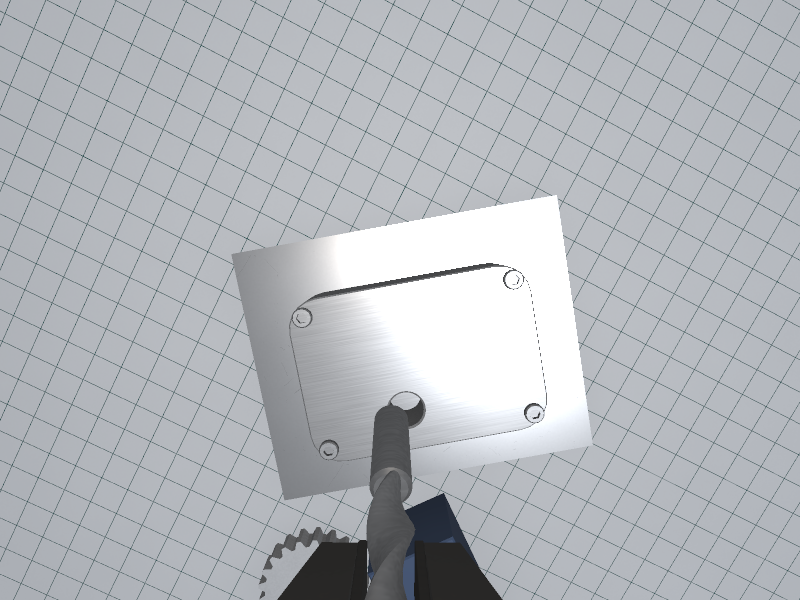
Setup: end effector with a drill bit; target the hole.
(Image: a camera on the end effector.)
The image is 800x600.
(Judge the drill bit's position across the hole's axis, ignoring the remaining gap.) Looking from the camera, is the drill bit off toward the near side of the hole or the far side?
Near side

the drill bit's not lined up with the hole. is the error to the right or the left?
to the left

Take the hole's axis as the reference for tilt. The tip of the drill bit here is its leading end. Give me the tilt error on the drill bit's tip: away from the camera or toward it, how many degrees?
Toward the camera, 7°

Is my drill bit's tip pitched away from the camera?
No.

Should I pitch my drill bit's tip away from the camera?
Yes.
